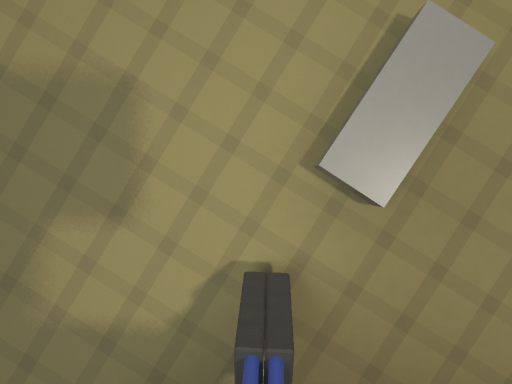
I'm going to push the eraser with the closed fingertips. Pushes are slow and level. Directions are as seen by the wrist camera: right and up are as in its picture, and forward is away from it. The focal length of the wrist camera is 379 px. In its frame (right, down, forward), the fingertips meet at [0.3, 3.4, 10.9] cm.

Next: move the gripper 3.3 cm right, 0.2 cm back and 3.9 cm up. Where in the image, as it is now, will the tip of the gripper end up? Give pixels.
[384, 171]

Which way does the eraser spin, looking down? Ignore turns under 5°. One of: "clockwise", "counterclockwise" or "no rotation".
counterclockwise
